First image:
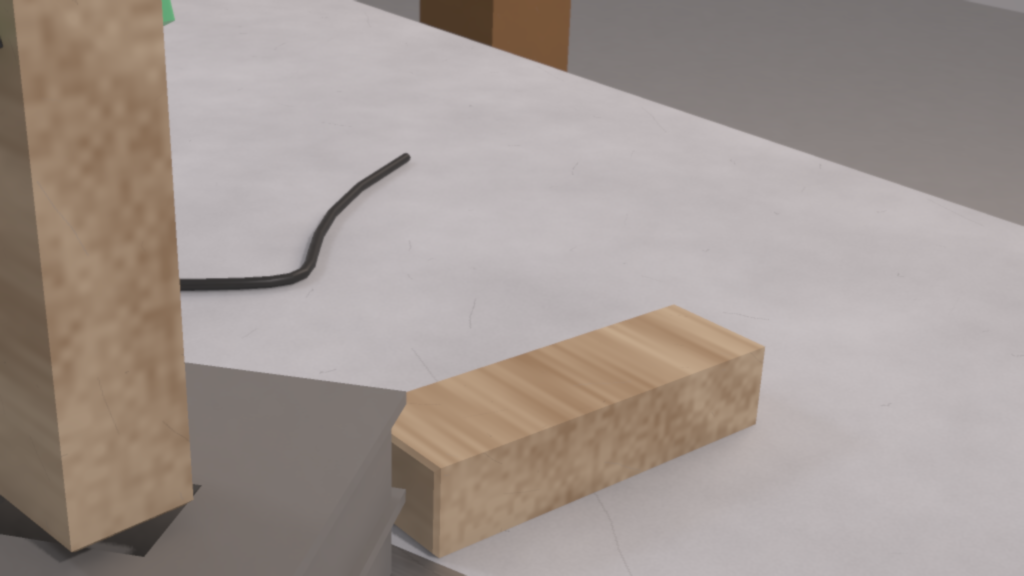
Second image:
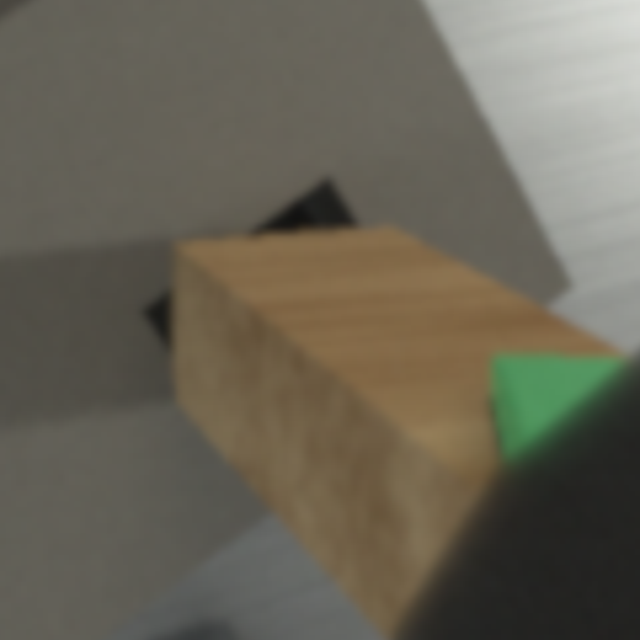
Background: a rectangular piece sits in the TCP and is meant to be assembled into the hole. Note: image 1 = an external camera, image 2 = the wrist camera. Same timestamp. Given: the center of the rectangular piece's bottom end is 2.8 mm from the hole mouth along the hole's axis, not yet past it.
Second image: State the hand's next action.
Twist the rectangular piece 32° counterclockwise, as seen from its rear end. Then guide it straight in.
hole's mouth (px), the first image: (84, 505)
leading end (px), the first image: (82, 491)
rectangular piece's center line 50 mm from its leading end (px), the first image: (54, 207)
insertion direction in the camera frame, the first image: [-0.04, 0.92, 0.39]
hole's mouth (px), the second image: (276, 304)
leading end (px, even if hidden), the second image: (282, 310)
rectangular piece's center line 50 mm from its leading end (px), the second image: (438, 431)
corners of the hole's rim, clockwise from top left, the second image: (140, 310), (329, 175), (403, 299), (224, 431)
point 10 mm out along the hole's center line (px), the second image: (301, 323)
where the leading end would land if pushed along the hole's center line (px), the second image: (275, 304)
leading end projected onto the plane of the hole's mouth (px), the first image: (84, 505)
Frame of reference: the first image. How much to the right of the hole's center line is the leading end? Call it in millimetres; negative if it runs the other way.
0
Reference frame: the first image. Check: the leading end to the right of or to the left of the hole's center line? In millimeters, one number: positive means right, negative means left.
0
